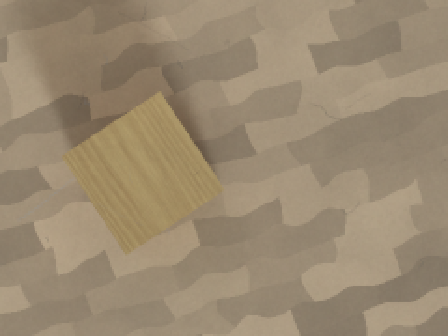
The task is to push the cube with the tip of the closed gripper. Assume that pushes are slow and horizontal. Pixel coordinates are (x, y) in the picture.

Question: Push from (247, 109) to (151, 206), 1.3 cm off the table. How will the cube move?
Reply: It slides, and turns clockwise by about 45° (seen from above).
